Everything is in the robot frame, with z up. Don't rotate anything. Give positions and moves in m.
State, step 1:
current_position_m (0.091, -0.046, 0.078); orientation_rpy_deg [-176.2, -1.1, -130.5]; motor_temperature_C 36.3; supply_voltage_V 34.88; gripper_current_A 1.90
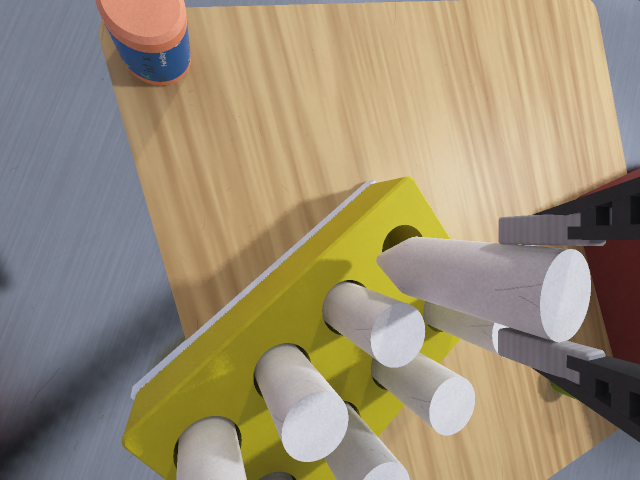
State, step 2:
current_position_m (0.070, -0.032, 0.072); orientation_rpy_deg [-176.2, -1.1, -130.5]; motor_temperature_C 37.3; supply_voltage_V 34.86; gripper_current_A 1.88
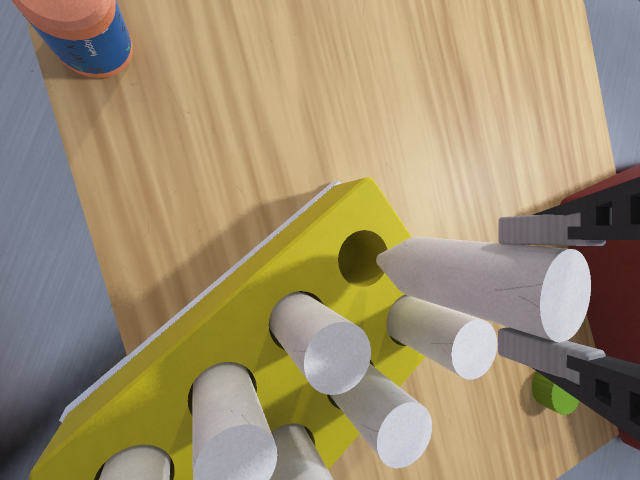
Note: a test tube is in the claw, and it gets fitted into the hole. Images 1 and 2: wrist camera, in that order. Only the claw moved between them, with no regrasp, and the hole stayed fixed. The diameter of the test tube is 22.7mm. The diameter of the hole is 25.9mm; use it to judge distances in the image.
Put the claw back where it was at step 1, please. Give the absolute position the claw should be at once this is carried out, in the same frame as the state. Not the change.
(0.091, -0.046, 0.078)
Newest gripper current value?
1.88 A
